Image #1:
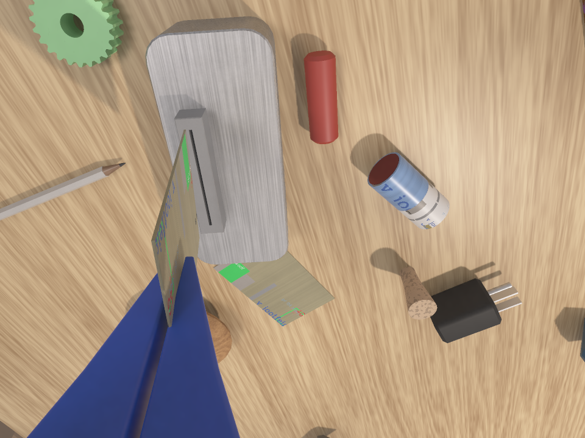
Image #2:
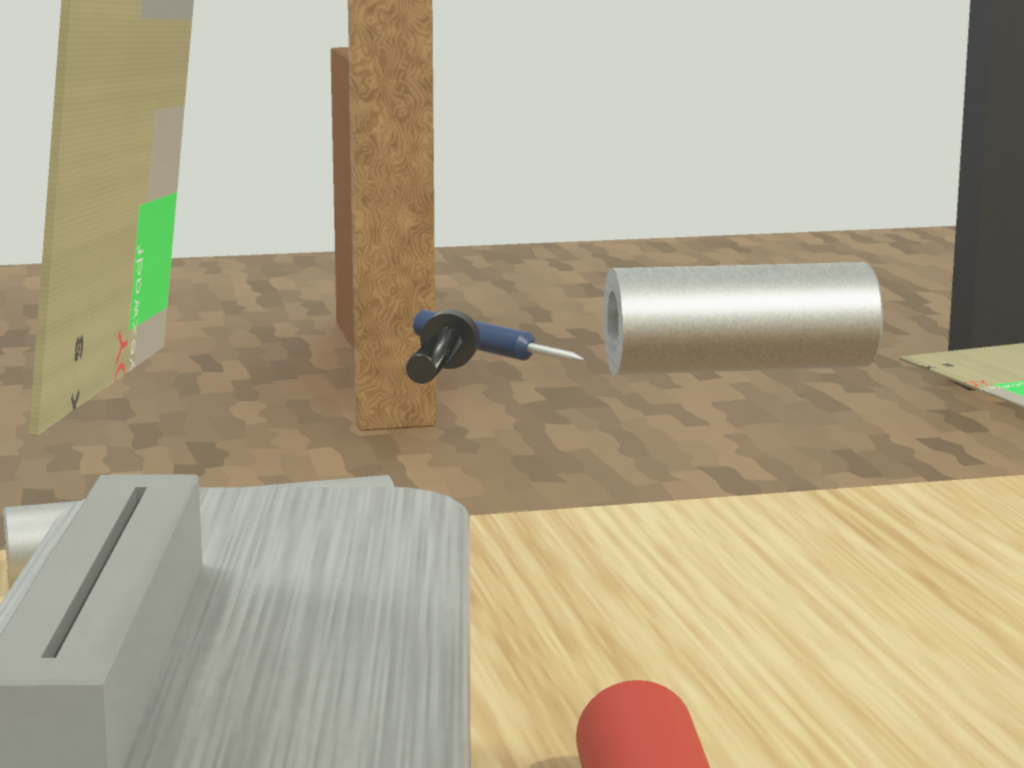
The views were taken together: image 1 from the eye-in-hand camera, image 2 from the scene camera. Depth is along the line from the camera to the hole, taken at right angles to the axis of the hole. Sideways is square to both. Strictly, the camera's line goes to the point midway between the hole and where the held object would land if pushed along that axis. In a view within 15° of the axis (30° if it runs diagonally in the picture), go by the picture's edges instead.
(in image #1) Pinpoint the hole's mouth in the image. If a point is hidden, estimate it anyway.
(201, 181)
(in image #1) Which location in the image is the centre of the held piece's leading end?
(192, 187)
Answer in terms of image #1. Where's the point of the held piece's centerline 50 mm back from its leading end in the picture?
(182, 249)
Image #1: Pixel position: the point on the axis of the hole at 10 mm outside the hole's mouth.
(198, 191)
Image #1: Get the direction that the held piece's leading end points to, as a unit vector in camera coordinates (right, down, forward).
[-0.15, -0.50, 0.85]
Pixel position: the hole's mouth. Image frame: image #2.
(100, 561)
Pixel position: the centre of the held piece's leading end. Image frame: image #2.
(104, 386)
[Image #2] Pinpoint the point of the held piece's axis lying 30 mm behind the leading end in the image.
(126, 119)
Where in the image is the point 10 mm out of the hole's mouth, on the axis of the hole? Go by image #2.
(95, 476)
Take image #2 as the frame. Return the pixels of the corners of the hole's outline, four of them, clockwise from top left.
(134, 489), (146, 489), (57, 654), (42, 654)
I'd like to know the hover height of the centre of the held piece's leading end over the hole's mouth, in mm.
18 mm
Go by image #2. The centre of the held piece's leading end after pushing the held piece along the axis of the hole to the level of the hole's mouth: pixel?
(113, 541)
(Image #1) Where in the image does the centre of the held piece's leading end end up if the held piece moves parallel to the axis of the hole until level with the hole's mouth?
(198, 168)
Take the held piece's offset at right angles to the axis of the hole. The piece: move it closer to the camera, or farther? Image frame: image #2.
Closer
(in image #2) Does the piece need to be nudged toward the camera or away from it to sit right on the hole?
Toward it
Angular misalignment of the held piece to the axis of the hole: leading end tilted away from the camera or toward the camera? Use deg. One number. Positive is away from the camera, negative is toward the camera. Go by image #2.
-2.4
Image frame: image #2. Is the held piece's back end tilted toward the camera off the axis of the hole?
No
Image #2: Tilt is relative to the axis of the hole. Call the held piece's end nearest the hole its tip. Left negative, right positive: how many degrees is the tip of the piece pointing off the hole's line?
-7.5°
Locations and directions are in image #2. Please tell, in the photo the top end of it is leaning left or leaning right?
right
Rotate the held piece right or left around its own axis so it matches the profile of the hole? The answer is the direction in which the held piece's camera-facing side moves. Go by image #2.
Right
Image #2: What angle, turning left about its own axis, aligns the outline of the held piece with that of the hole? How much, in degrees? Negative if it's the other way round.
-4.3
